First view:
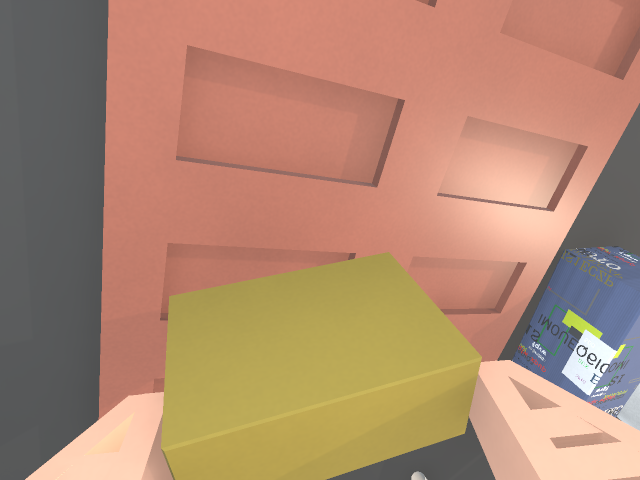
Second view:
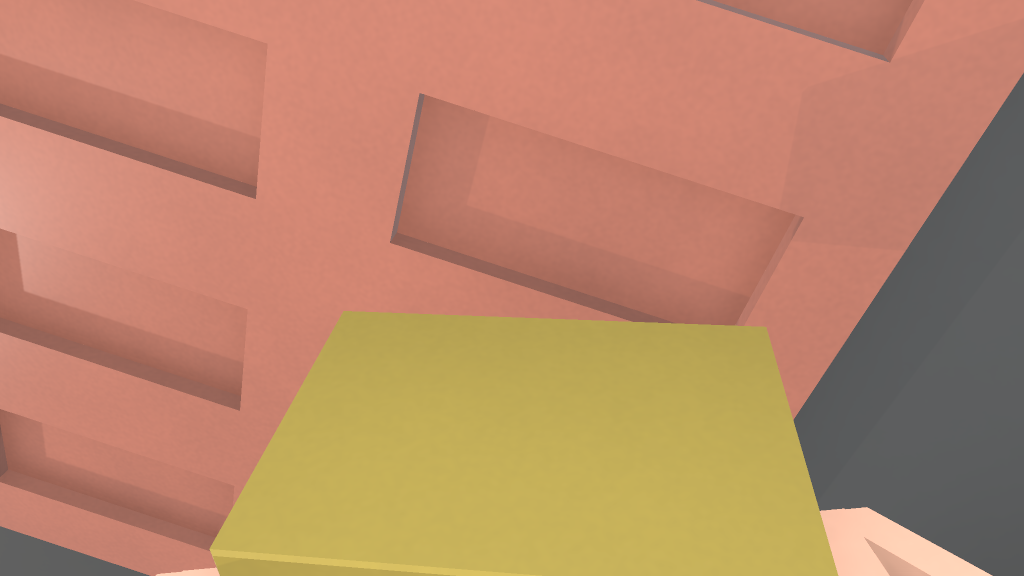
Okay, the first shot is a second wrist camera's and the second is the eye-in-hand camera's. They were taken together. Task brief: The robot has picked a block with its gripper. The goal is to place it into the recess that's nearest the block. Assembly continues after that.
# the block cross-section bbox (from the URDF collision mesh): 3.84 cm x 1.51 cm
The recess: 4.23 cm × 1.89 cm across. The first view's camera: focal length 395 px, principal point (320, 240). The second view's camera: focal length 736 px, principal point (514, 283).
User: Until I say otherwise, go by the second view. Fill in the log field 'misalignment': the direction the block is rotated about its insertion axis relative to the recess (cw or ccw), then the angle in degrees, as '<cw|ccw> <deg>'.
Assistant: ccw 17.2
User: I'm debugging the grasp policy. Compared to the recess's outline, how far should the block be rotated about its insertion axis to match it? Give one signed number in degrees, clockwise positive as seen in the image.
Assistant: 17.2°
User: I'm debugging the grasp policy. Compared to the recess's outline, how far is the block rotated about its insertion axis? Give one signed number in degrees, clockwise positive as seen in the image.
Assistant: -17.2°
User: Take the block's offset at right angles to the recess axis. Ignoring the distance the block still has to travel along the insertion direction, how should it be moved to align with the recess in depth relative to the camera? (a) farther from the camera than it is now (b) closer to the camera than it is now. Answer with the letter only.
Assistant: b
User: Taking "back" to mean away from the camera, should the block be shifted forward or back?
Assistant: forward
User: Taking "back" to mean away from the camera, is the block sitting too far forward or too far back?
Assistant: too far back
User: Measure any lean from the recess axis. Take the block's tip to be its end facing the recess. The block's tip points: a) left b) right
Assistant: a
